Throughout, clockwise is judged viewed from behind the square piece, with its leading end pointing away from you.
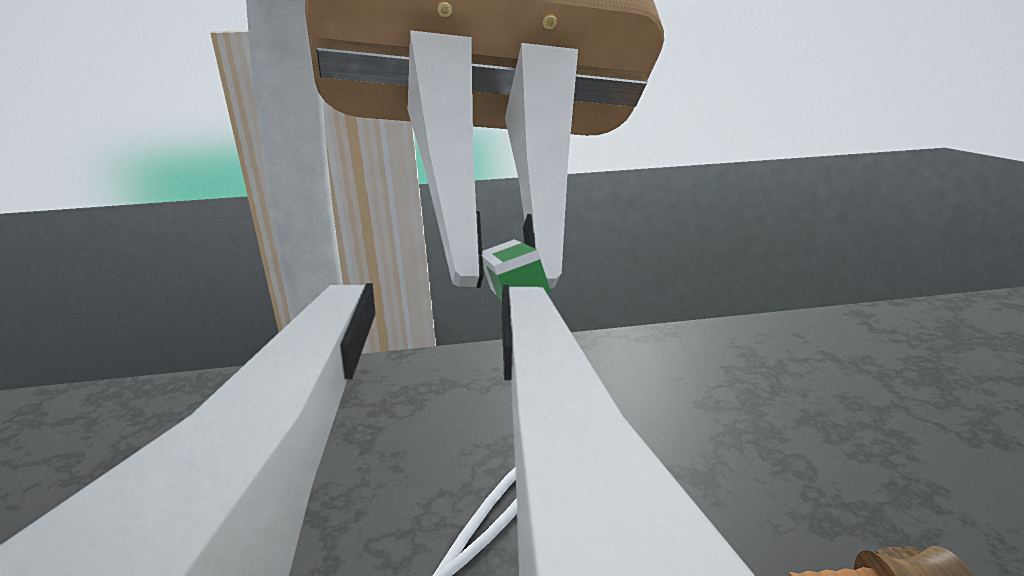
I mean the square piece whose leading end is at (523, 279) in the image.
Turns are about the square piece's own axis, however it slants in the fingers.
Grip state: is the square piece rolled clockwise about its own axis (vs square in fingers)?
Yes

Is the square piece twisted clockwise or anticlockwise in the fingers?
Clockwise
